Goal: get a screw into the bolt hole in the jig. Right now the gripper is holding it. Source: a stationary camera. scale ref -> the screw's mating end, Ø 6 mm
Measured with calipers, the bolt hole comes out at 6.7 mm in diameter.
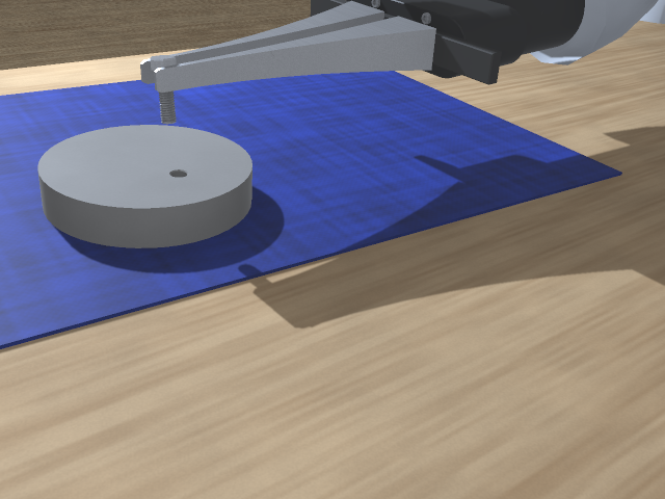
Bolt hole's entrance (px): [179, 173]
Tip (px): [168, 122]
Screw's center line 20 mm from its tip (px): [164, 70]
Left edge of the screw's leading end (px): [161, 122]
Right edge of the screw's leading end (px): [176, 121]
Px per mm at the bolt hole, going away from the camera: 1.0
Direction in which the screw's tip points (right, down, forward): [0.00, 0.91, 0.41]
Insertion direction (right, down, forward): [-0.08, 0.87, 0.49]
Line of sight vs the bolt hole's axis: 66°
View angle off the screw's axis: 76°
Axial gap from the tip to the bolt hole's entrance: 23.3 mm
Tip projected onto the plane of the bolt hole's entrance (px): [170, 177]
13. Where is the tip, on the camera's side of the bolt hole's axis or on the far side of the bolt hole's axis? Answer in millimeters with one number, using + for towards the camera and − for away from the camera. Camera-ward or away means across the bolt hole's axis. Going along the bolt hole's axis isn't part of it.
3.5
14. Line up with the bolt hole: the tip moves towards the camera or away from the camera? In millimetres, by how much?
Away, 3.5 mm
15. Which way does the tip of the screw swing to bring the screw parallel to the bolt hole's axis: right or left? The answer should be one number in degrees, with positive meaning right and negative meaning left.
-3
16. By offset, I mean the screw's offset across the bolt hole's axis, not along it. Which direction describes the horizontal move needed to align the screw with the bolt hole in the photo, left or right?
Right
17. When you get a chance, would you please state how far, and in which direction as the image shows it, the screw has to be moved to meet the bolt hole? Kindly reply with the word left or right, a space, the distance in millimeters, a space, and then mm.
right 3.4 mm
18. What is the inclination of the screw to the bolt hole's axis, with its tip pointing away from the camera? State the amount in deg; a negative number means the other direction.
-6
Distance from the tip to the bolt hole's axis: 4.9 mm
